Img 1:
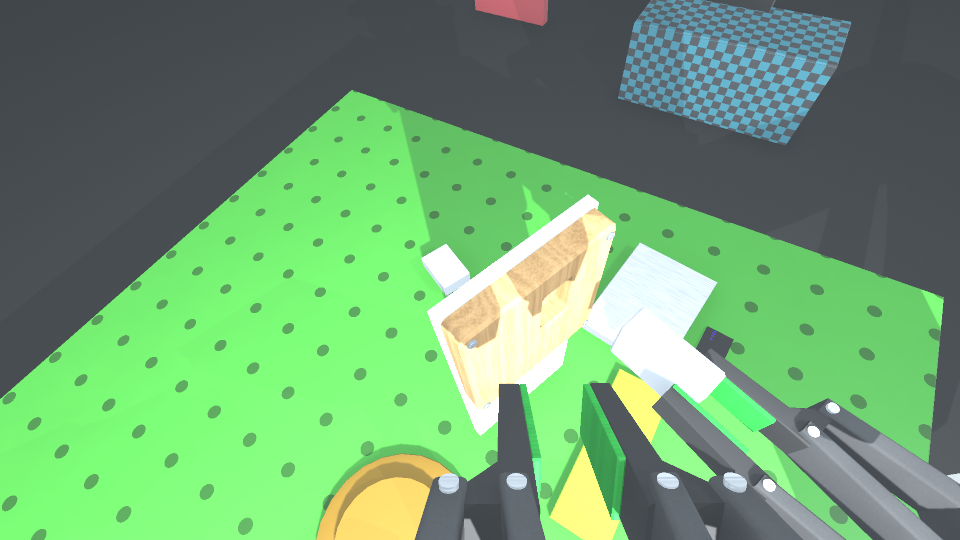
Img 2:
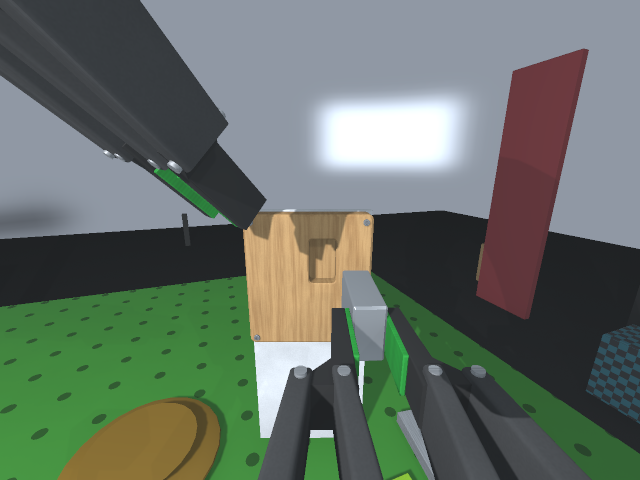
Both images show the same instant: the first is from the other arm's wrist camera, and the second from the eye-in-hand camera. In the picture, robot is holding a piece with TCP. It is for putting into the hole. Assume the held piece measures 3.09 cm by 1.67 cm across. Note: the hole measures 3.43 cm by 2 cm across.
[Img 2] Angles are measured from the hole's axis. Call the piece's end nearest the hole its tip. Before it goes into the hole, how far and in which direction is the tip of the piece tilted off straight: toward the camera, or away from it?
2° toward the camera
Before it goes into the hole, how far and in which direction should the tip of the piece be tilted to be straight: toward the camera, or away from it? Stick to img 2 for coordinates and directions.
2° away from the camera
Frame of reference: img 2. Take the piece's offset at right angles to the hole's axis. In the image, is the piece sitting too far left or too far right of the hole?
Right
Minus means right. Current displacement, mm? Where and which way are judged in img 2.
-18.0 mm
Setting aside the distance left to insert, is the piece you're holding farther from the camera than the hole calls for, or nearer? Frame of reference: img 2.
Farther
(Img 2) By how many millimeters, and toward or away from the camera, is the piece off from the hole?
13.5 mm away from the camera.
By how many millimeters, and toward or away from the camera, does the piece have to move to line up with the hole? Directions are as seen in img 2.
13.5 mm toward the camera.
